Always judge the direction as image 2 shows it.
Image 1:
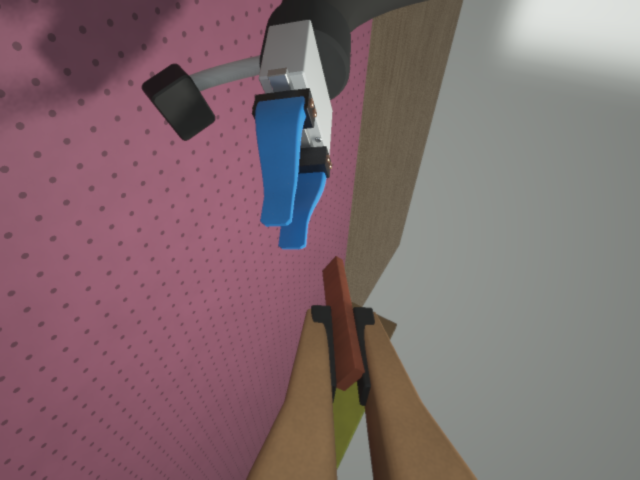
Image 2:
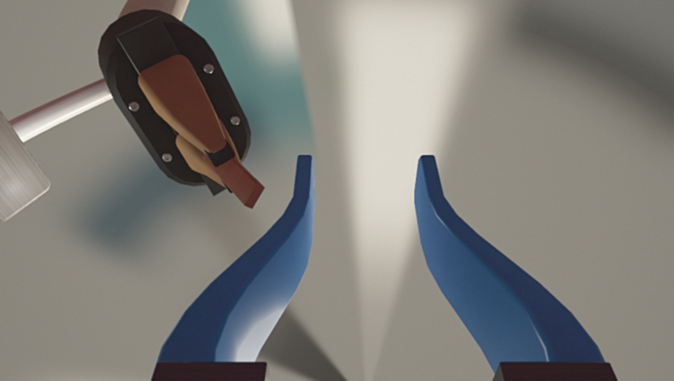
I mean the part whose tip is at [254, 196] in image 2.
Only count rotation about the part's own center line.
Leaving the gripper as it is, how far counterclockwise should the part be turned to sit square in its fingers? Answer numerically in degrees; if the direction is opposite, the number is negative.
-32

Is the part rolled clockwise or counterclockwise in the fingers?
Counterclockwise
